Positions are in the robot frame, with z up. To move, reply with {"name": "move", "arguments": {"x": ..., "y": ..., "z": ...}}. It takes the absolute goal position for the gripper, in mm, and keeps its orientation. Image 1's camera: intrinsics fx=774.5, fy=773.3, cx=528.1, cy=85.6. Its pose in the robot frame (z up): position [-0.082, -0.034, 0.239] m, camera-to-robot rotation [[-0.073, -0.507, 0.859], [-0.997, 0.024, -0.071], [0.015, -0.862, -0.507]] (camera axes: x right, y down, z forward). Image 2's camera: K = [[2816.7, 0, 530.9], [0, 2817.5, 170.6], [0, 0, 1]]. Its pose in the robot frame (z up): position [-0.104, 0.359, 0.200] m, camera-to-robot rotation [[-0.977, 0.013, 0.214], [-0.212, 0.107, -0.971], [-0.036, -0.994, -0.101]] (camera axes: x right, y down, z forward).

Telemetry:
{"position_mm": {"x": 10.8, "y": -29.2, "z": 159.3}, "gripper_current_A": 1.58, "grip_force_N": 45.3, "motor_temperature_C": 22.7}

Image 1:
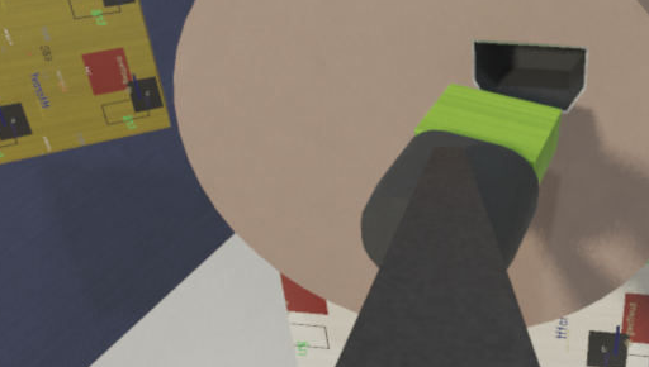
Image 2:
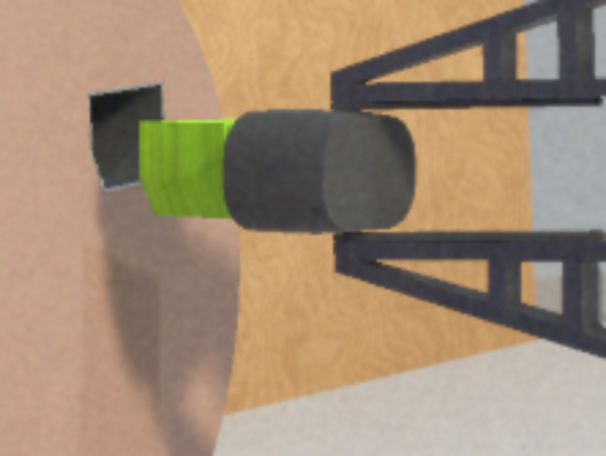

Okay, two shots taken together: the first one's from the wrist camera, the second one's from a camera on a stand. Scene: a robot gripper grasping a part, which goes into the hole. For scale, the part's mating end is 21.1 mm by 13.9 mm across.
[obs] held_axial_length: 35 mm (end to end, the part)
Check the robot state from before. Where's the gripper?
{"x": 10.8, "y": -29.2, "z": 159.3}
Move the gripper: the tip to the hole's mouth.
{"name": "move", "arguments": {"x": 21.7, "y": -34.8, "z": 163.5}}
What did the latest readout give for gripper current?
1.58 A
